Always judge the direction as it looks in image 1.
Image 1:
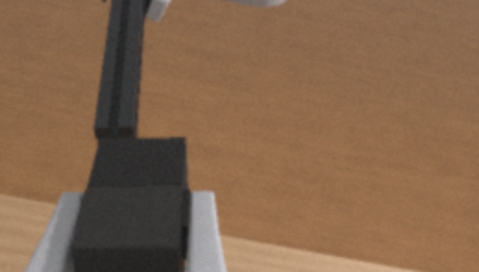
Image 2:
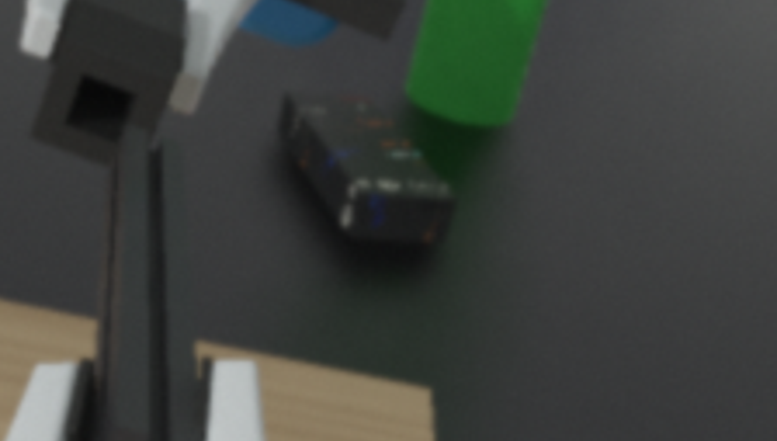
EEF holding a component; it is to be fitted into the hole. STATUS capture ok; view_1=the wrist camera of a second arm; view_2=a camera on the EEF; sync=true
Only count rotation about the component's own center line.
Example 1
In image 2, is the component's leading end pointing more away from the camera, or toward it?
Away
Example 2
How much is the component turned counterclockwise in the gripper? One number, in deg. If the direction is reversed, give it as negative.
24.7
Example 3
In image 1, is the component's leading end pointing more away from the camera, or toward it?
Toward
